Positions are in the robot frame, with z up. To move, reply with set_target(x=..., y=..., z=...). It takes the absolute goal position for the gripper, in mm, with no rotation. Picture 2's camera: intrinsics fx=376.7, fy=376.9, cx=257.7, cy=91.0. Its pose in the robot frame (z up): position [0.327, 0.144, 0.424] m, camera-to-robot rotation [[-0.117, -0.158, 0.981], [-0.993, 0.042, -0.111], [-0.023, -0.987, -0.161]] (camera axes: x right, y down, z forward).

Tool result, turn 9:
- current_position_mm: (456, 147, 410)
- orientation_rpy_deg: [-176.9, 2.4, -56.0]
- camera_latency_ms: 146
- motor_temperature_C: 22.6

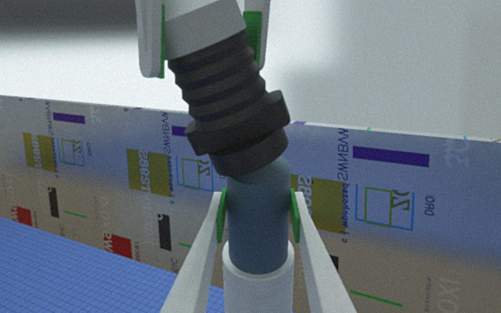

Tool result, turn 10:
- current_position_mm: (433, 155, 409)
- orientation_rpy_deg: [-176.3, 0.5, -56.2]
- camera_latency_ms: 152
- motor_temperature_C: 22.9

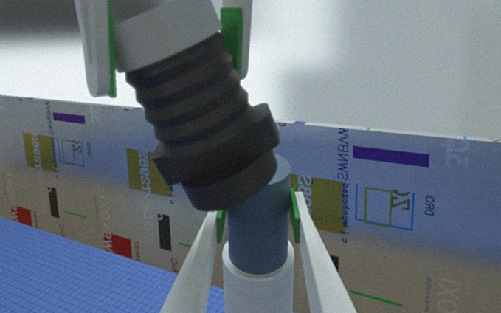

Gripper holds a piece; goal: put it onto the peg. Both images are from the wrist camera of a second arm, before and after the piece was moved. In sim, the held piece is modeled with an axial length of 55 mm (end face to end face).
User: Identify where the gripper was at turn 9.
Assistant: (456, 147, 410)
